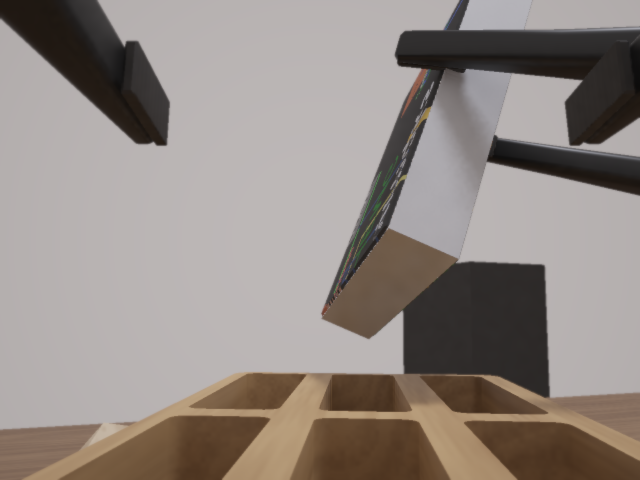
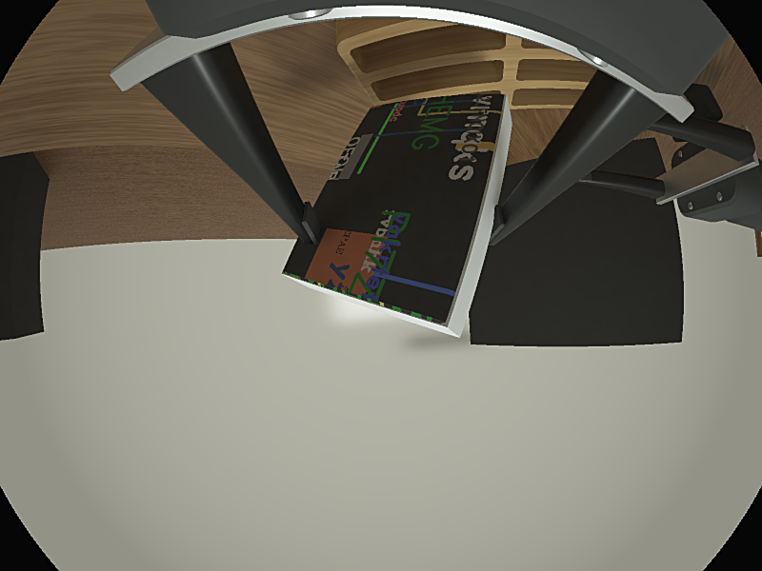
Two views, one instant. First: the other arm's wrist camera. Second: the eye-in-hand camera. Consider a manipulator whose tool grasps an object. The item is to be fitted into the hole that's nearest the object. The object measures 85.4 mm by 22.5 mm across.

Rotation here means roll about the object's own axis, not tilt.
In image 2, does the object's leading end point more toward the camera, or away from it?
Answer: Away

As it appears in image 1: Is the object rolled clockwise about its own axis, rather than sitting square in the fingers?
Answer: Yes

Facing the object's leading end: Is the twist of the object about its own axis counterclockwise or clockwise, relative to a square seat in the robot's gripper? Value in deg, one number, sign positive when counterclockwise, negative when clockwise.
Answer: -29
